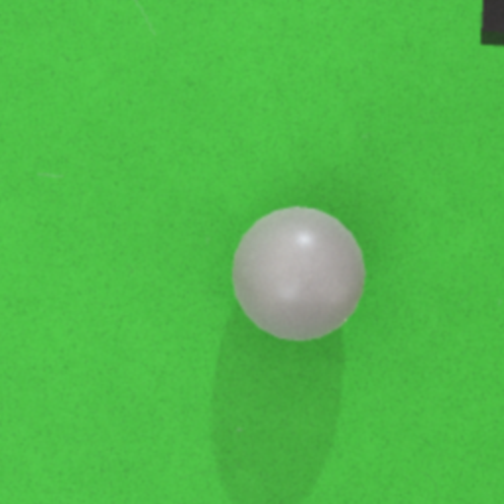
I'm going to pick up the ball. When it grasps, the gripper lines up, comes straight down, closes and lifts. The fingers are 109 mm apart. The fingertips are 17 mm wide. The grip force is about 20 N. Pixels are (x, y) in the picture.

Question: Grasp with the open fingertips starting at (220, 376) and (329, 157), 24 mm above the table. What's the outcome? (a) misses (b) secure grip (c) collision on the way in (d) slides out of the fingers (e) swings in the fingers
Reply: b
